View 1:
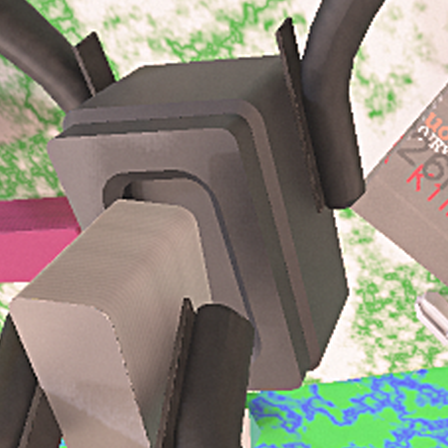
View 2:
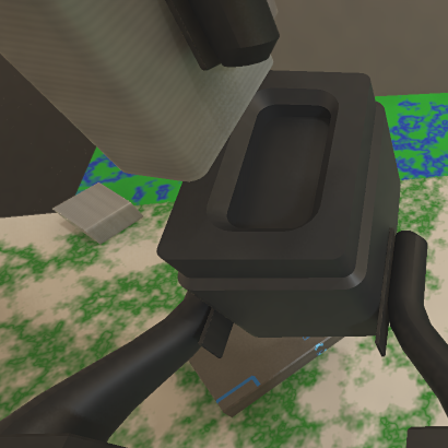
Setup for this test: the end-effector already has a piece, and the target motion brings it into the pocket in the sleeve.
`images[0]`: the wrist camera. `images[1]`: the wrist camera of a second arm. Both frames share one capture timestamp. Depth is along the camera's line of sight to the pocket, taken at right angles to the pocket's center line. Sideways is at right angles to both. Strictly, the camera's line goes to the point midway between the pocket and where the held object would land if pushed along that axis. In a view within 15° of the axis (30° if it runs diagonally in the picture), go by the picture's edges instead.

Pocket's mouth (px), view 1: (187, 278)
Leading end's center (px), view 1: (172, 295)
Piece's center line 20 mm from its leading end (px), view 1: (102, 387)
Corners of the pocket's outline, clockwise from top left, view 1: (108, 187), (198, 183), (254, 356), (177, 356)
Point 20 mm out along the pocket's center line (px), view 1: (129, 353)
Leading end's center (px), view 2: (204, 108)
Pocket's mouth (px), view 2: (278, 152)
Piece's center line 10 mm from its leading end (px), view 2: (155, 34)
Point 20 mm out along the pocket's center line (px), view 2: (211, 34)
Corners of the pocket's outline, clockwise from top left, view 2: (255, 94), (330, 96), (304, 221), (215, 220)
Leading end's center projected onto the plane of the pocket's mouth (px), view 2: (247, 170)
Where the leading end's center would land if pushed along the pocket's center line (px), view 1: (205, 252)

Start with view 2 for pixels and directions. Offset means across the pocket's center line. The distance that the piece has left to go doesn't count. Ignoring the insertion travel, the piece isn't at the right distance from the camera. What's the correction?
Move it farther from the camera.

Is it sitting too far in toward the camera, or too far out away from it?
Too far in toward the camera

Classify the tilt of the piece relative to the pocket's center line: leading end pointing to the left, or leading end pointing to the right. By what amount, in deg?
Left, 2 deg

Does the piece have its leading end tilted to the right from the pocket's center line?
No

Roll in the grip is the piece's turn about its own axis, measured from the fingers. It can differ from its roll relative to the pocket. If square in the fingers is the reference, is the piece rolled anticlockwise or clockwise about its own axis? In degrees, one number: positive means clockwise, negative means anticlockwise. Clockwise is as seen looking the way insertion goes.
0

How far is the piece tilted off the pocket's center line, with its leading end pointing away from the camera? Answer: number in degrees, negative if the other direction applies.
-1

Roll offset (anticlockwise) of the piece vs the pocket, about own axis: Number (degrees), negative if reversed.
-9

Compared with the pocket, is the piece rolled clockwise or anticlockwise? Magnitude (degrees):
Clockwise, 9 deg
